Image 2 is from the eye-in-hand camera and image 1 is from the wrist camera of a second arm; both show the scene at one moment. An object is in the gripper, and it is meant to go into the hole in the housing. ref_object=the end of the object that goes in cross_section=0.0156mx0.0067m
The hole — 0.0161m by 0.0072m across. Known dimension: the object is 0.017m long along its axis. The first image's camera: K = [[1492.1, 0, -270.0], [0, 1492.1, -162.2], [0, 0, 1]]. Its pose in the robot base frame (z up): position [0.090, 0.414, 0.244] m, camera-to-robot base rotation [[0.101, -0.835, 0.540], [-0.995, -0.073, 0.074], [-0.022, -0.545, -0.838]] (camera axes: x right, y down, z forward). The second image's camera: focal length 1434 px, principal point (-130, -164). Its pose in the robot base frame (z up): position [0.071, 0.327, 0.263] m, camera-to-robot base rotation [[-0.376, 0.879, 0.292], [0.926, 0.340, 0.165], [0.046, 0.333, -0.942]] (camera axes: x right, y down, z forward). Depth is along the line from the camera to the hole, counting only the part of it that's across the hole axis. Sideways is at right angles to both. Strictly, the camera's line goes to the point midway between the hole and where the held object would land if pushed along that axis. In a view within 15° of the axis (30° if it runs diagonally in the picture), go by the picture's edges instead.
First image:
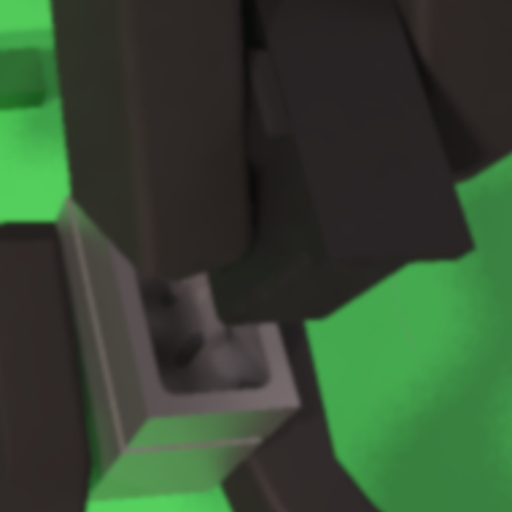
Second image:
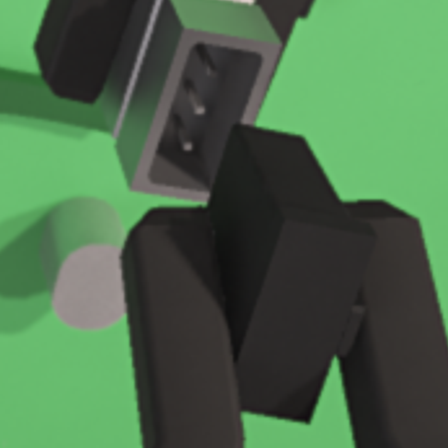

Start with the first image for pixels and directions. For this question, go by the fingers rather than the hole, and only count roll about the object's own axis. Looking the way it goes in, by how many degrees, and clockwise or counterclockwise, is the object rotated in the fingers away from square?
It's rotated 14° clockwise away from square.
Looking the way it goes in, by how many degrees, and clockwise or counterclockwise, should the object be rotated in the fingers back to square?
It should be rotated 14° counterclockwise back to square.
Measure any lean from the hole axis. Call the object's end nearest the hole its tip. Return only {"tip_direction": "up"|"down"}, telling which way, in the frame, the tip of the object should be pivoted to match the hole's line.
{"tip_direction": "down"}
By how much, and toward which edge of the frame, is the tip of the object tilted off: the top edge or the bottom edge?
4° toward the top edge
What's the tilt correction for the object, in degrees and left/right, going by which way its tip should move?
4° right
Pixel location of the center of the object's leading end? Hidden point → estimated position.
(240, 191)
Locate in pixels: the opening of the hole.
(187, 269)
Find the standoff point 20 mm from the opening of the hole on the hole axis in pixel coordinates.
(267, 146)
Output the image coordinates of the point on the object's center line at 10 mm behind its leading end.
(301, 131)
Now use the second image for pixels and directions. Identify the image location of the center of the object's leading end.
(244, 205)
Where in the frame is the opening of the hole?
(204, 119)
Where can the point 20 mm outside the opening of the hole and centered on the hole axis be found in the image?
(264, 252)
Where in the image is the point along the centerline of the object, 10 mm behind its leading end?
(274, 272)
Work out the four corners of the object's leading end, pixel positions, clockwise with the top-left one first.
(232, 120), (307, 134), (255, 288), (182, 274)
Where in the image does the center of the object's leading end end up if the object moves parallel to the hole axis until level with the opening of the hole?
(204, 118)
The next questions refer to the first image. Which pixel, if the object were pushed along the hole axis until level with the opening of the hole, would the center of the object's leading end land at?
(188, 270)
